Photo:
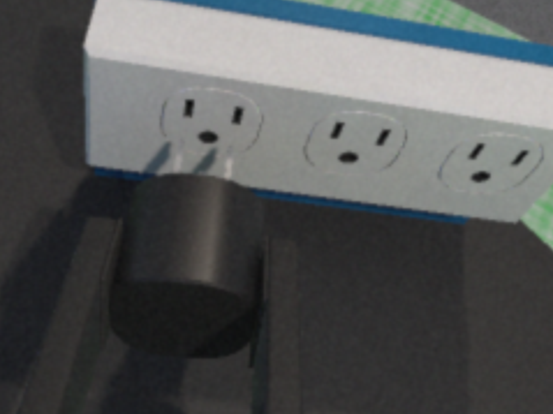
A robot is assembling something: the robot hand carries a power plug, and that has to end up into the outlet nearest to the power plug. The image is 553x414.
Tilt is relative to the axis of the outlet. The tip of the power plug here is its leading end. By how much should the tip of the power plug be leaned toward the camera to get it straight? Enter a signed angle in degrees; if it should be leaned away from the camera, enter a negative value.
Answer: 5°
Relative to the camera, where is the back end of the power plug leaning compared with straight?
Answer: Toward the camera
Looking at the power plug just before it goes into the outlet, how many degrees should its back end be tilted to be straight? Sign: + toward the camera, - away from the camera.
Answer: -5°
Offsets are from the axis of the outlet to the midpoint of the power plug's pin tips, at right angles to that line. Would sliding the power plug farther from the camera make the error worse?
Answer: Yes
